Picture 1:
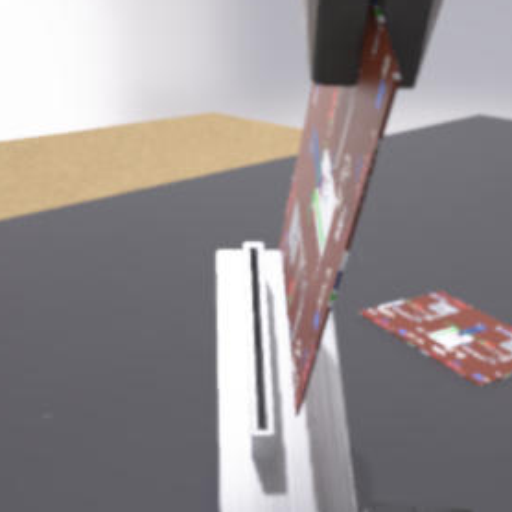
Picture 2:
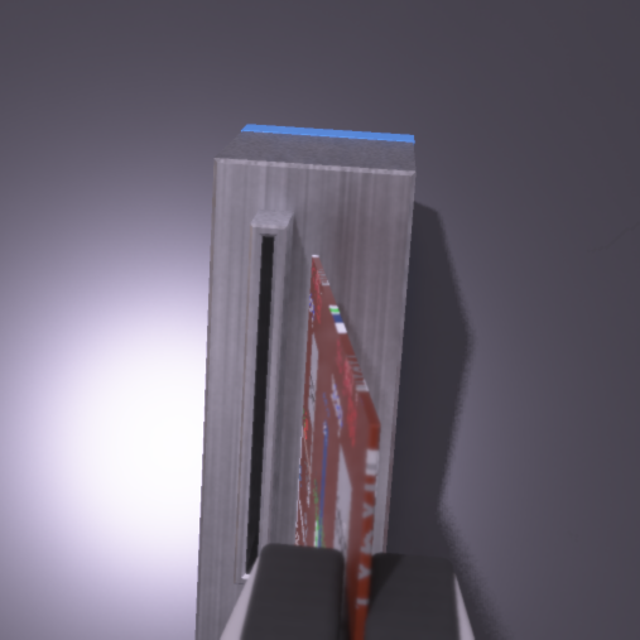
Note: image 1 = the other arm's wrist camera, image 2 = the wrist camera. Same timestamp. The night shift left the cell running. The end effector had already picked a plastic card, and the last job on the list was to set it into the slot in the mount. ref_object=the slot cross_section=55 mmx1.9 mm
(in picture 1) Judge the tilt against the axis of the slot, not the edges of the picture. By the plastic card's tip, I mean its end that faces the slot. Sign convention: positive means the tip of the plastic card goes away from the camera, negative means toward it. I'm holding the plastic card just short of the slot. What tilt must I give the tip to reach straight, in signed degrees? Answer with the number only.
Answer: 5

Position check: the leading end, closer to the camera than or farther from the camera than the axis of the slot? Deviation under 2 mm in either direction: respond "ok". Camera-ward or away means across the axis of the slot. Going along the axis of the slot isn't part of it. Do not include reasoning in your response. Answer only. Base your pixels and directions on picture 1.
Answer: ok

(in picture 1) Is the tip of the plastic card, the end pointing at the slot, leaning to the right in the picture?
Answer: No

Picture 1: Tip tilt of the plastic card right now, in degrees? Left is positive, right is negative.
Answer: +6°

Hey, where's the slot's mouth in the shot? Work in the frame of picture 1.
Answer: (257, 330)

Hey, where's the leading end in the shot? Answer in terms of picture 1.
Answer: (288, 324)

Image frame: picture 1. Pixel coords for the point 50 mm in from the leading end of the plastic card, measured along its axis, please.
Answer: (327, 162)

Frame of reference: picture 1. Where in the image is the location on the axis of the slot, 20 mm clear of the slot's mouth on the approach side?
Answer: (258, 280)

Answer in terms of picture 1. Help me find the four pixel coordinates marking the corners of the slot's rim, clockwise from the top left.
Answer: (250, 248), (257, 248), (266, 426), (258, 427)

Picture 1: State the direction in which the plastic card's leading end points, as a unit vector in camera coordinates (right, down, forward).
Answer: [-0.26, 0.61, 0.75]

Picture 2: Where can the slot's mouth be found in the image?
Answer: (258, 412)

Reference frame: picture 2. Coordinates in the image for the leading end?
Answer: (304, 432)

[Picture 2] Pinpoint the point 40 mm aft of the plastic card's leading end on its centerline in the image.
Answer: (320, 532)

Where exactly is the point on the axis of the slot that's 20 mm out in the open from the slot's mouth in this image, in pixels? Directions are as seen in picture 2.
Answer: (242, 461)

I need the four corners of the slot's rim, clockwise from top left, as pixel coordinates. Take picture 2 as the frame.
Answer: (261, 240), (273, 241), (256, 573), (244, 572)

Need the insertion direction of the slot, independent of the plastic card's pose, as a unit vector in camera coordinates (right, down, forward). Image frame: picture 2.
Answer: [0.07, -0.23, 0.97]

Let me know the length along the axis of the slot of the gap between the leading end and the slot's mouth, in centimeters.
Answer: 0.4 cm

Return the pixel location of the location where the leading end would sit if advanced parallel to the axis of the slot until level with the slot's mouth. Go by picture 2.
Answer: (306, 423)

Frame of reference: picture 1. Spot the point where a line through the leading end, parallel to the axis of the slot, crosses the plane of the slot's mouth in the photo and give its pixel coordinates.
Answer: (287, 333)
